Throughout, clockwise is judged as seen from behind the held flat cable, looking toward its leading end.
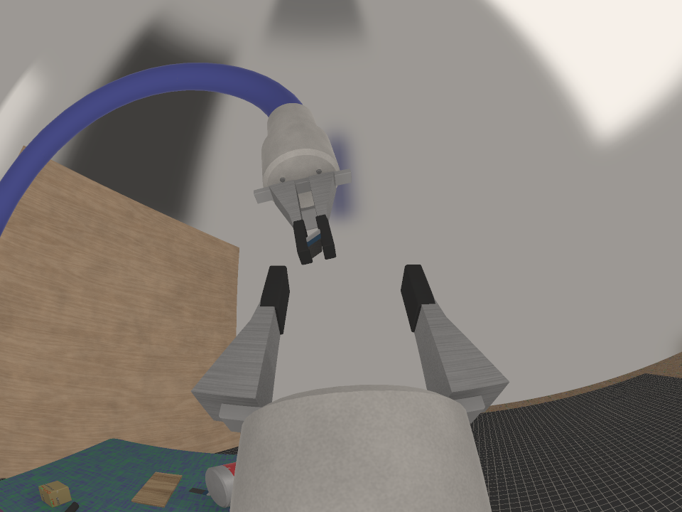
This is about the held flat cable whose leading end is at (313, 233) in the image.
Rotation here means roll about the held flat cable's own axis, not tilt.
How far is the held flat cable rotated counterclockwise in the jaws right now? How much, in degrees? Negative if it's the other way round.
-28
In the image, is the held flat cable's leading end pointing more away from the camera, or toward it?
Toward
